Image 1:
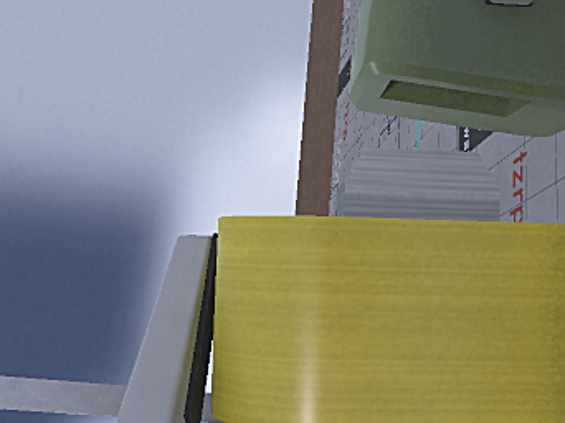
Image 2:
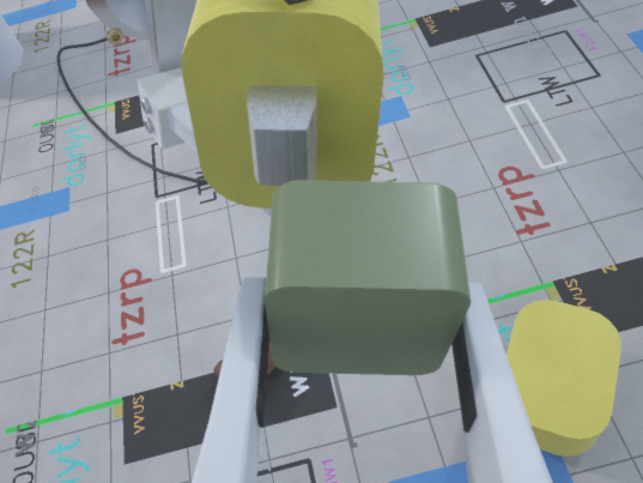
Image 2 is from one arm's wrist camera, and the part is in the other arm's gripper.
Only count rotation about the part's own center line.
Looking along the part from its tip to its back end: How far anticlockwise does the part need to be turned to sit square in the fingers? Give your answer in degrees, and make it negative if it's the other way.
-6
